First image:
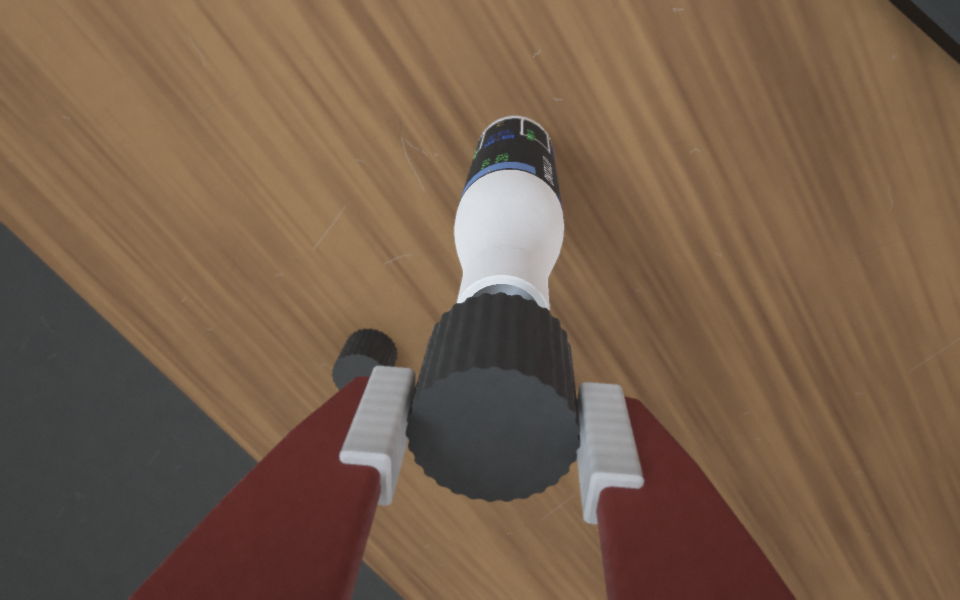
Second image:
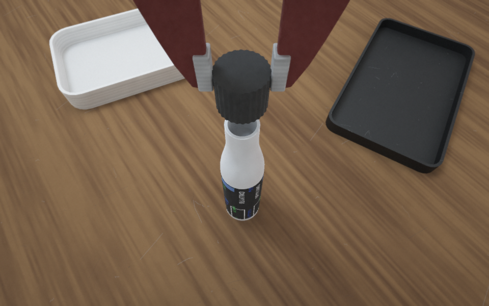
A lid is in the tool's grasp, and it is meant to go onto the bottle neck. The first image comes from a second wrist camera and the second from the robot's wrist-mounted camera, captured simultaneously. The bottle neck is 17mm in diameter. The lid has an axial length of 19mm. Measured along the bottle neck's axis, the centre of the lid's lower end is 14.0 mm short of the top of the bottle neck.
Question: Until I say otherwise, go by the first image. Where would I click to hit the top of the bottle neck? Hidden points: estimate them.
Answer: [502, 318]

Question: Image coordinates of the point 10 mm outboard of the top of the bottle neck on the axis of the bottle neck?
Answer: [499, 349]

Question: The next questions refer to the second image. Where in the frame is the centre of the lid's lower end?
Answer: [241, 102]

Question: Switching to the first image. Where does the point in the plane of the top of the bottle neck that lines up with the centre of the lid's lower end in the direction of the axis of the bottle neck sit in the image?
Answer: [502, 311]

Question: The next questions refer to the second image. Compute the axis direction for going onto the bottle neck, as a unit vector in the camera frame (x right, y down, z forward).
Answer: [0.00, 0.48, 0.88]

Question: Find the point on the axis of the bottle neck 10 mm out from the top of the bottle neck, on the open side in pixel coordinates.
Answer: [242, 111]

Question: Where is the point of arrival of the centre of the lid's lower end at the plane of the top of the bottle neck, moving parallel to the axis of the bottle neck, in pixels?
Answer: [242, 121]

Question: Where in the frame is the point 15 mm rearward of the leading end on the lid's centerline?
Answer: [241, 78]

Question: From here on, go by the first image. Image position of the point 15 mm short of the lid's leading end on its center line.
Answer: [493, 417]

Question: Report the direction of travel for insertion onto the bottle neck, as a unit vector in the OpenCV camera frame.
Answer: [0.07, -0.47, 0.88]

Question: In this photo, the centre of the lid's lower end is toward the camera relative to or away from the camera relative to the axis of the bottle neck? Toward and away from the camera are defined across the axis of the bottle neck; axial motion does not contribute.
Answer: Toward

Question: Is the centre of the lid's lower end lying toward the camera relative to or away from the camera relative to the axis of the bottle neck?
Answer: Toward

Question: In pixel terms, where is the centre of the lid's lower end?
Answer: [499, 355]

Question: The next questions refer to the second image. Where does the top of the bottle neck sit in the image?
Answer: [242, 123]

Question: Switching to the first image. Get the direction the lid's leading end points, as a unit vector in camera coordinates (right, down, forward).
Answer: [0.07, -0.47, 0.88]
